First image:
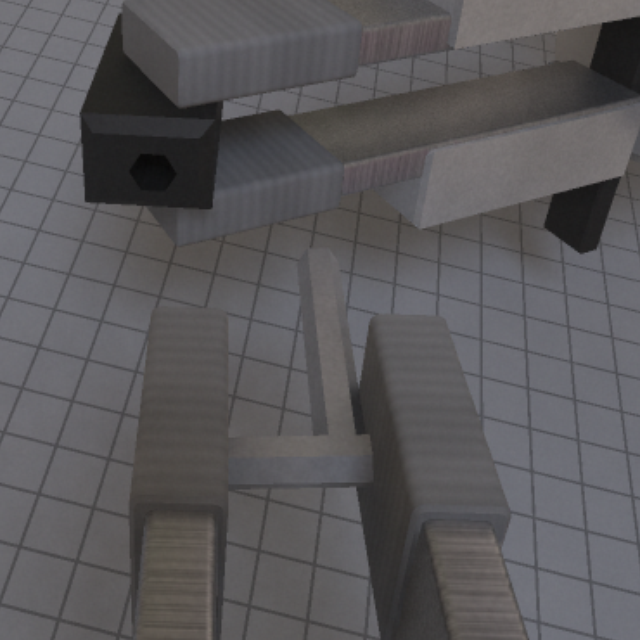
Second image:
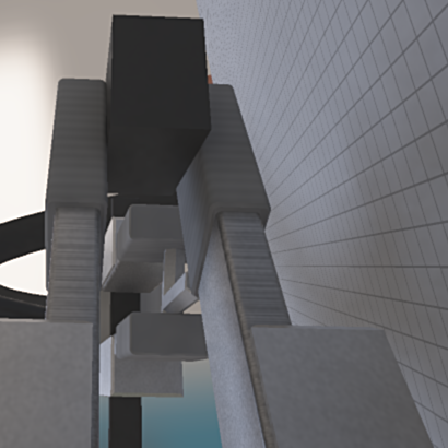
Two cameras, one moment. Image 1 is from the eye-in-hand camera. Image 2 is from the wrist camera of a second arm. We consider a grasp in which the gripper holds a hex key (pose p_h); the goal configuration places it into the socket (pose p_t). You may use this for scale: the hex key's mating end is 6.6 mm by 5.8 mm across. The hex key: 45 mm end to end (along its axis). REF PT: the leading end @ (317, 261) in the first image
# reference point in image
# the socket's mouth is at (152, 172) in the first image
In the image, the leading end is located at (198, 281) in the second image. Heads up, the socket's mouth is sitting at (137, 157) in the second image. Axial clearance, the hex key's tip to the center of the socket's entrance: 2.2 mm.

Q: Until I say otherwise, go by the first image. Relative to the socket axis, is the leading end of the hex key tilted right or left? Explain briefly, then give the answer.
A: Leading end at (317, 261)
30 mm back along its center line: (334, 394)
If it were straight, that would be at (325, 392)
The difference has a component of 8.7 px right
At about 7.54 px/mm, that's 8.7 / 7.54 = 1.2 mm
Its rear end leans asin(1.2 / 30) = 2° that way, so its leading end points left
Final answer: left
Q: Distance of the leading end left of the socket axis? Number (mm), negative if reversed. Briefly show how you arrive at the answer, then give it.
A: Leading end at (317, 261), socket at (152, 172)
Gap along the axis ≈ 2.2 mm
Pushed straight in, it lands at (316, 253)
Its miss has a component of 168.7 px right
Scale that way ≈ 6.33 px/mm
Offset = 168.7 / 6.33 = 26.7 mm
Final answer: -26.7
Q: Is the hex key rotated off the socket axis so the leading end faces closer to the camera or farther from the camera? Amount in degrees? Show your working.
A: Leading end at (317, 261)
30 mm back along its center line: (334, 394)
If it were straight, that would be at (325, 392)
The difference has a component of 1.9 px farther from the camera
At about 5.54 px/mm, that's 1.9 / 5.54 = 0.3 mm
Its rear end leans asin(0.3 / 30) = 1° that way, so its leading end points closer to the camera
Final answer: 1° closer
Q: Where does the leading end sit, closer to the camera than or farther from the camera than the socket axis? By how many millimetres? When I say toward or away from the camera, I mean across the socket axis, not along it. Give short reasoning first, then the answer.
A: The first image: leading end at (317, 261), socket at (152, 172)
The second image: leading end at (198, 281), socket at (137, 157)
Let g be the gap along the axis, d the offset away from the first image's camera, and s the offset to the right in the first image
s ≈ 26.7 mm
In the first image it looks 8.0 mm out along the axis: 0.51 g + 0.84 d - 0.16 s = 8.0
In the second image it looks 20.4 mm across the axis (right is positive): 0.96 d + 0.3 s = 20.4
Solving: g = 2.8 mm, d = 12.9 mm
Final answer: 12.9 mm farther
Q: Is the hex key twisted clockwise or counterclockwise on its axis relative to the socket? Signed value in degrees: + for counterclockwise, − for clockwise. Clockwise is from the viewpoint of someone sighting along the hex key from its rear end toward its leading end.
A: 5
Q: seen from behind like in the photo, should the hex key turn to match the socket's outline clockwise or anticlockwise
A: clockwise
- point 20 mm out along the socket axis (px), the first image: (136, 246)
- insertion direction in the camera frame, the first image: [0.06, -0.58, 0.81]
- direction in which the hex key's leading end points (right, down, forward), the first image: [0.02, -0.59, 0.81]
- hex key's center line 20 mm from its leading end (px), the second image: (184, 294)
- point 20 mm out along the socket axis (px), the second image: (130, 180)
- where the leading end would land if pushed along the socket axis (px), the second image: (200, 280)
